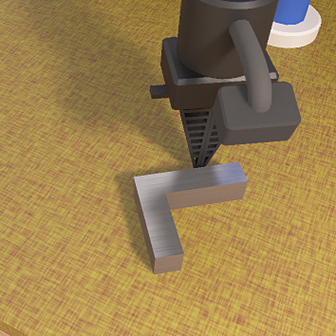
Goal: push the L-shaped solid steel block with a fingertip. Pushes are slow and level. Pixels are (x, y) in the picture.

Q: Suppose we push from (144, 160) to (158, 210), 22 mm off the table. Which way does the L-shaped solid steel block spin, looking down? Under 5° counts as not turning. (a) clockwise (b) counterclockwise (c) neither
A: b
